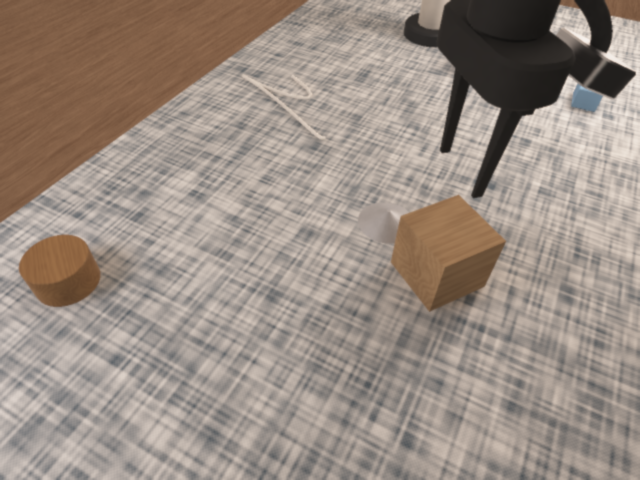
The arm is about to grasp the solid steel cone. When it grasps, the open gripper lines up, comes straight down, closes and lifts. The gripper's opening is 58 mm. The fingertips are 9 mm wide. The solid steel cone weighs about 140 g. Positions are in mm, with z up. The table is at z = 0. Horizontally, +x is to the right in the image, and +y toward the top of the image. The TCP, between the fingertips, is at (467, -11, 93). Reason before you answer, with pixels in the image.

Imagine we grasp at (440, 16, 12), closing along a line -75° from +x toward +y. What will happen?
Open fingertips: (399, 197) and (420, 236)
Their height above the table: 12 mm
Way in: a finger hits the cube at (438, 201).
Answer: A finger hits the cube on the way in.
